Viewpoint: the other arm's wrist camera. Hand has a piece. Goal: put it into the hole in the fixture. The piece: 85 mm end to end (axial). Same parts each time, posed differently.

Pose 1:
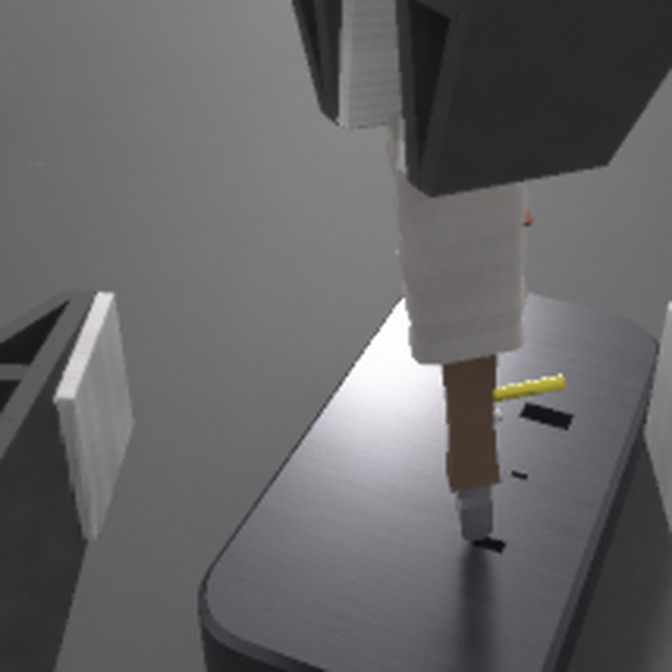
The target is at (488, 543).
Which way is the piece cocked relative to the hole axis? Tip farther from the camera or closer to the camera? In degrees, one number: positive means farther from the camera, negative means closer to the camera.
14
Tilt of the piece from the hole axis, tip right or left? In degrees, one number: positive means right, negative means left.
4
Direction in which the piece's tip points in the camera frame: [0.10, 0.65, 0.75]

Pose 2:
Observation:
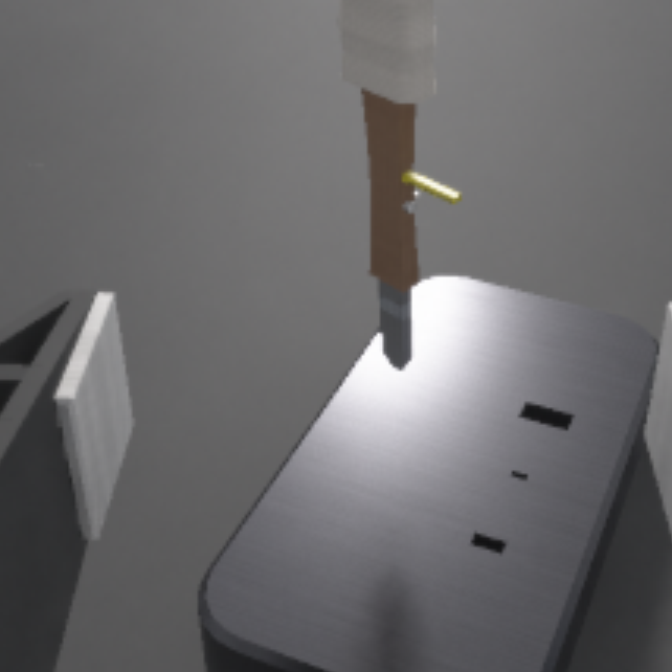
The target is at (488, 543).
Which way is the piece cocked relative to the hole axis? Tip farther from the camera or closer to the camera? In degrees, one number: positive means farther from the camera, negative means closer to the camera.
1
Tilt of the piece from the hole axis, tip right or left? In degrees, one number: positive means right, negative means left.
2
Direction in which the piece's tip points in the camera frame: [0.04, 0.81, 0.59]

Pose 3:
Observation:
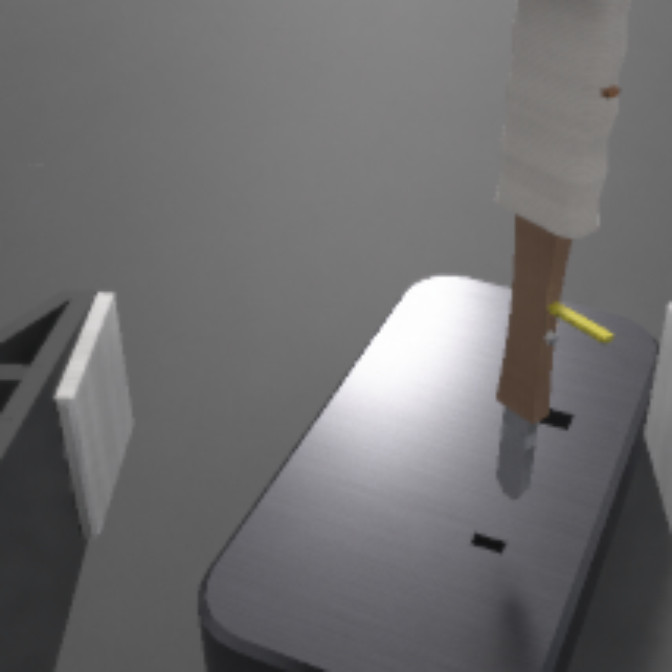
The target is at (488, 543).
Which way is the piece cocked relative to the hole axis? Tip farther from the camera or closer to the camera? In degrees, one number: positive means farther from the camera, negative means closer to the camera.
-2
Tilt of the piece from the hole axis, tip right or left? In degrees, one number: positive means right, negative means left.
-1
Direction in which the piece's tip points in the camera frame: [-0.02, 0.83, 0.55]

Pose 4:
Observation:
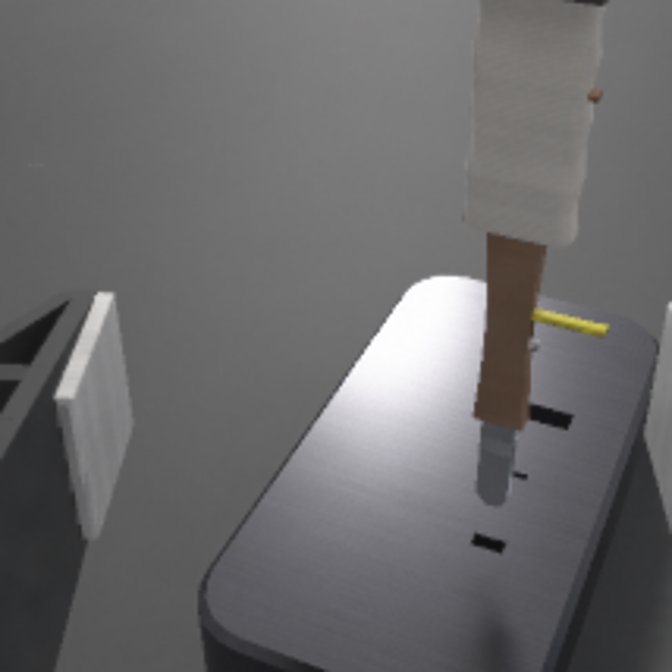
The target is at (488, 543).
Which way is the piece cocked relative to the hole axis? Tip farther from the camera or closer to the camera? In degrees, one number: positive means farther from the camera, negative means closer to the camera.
0
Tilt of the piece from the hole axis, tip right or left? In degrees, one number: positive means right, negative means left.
0
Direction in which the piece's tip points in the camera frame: [0.00, 0.81, 0.59]

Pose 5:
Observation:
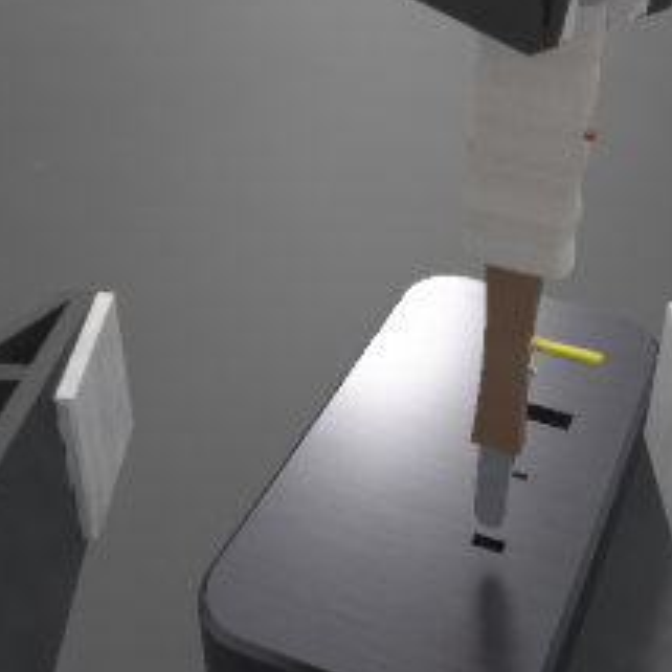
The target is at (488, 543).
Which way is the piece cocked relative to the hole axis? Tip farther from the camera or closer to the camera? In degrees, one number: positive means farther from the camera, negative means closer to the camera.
0
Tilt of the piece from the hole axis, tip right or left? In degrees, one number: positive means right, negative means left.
0
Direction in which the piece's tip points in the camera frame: [-0.01, 0.81, 0.59]
